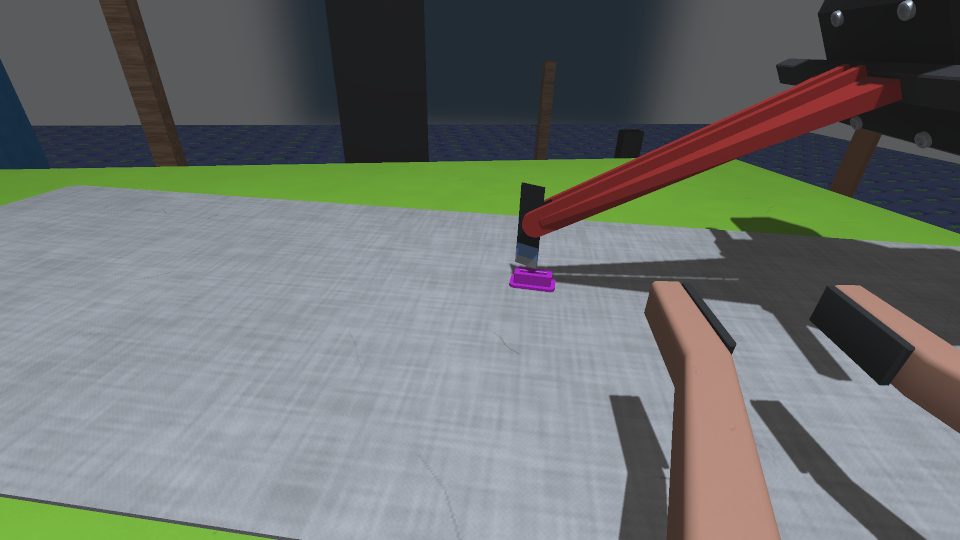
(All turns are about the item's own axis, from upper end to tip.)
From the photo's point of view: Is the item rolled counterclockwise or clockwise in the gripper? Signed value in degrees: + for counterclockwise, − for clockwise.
-24
